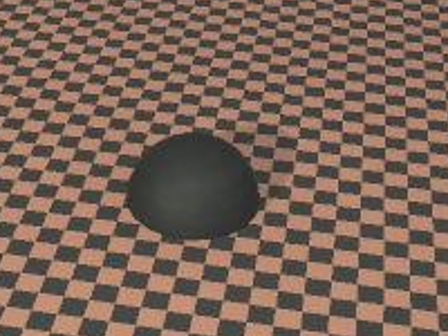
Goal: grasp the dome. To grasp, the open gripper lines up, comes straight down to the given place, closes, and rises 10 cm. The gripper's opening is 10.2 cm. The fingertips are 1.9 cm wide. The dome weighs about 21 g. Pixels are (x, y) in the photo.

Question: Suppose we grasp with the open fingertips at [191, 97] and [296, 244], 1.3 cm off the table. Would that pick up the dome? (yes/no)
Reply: no
